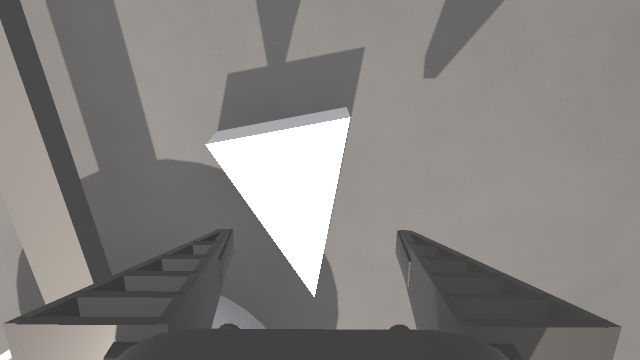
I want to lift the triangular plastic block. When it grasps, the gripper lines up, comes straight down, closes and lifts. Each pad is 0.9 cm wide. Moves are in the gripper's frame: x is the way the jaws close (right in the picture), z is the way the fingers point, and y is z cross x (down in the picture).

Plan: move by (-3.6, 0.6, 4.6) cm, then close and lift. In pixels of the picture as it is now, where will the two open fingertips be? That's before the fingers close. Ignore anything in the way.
(173, 206) and (301, 207)

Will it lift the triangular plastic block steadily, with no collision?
No
